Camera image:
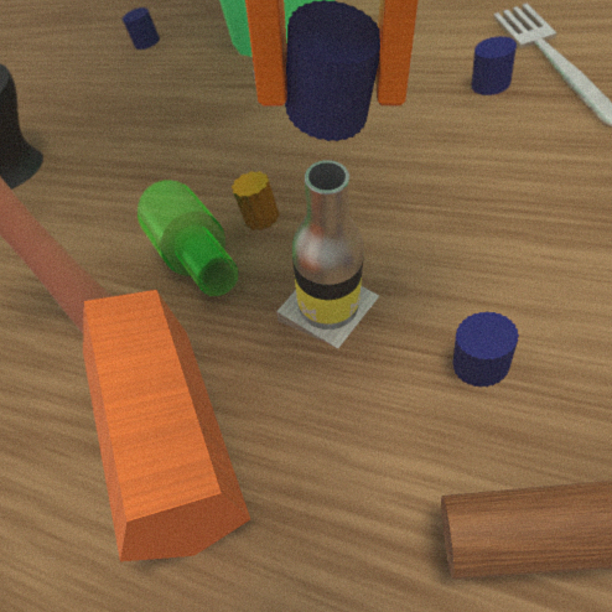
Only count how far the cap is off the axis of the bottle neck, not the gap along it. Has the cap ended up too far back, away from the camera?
No

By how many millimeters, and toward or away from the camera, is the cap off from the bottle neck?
3.7 mm toward the camera.

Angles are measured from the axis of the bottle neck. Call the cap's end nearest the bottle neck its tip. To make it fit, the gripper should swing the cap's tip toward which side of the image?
Right

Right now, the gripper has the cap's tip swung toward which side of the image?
Left

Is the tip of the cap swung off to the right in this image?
No.
